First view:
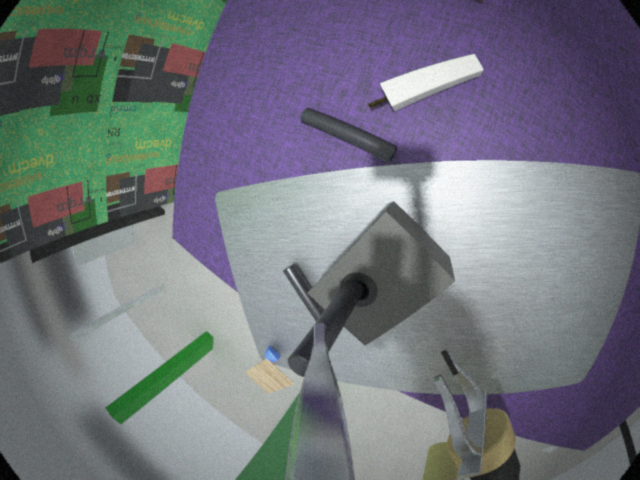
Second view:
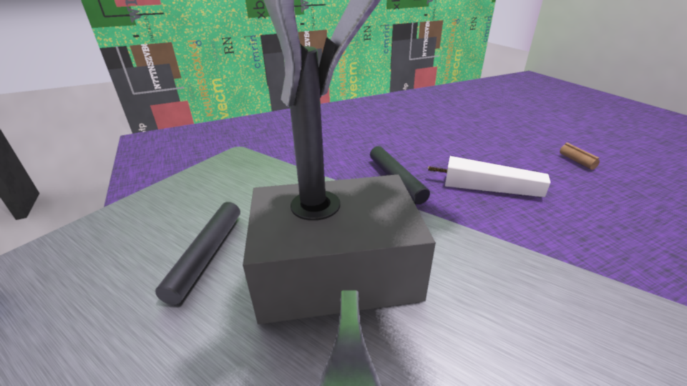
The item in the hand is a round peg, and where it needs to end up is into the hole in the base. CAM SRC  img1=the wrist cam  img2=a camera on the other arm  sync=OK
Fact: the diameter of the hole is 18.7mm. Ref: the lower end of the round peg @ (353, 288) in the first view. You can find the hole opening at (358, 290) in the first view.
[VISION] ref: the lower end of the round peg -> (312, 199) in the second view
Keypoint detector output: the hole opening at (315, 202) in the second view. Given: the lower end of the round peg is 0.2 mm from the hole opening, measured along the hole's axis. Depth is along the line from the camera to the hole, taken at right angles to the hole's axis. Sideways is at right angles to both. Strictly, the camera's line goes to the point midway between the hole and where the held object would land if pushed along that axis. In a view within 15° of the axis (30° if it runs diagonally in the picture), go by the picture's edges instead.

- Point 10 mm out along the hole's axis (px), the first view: (354, 296)
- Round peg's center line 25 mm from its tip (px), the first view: (344, 302)
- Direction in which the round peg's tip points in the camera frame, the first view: [0.41, -0.30, 0.86]
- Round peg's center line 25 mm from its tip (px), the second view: (310, 168)
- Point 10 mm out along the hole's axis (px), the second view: (314, 191)
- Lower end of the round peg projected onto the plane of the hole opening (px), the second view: (313, 199)
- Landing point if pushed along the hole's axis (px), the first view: (353, 288)

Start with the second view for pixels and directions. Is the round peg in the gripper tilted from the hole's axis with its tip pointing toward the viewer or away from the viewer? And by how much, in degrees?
0 degrees

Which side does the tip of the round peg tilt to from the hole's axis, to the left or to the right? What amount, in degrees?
0 degrees

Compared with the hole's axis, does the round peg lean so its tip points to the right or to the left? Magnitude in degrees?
0 degrees
